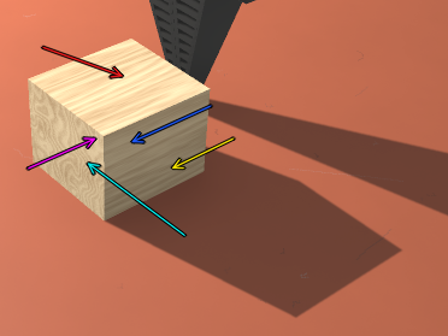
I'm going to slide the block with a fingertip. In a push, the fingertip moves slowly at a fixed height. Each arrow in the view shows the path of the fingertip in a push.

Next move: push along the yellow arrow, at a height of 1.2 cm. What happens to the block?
It slides, and turns clockwise by about 25° (seen from above).

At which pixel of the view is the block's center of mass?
(118, 126)

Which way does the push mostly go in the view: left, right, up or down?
left
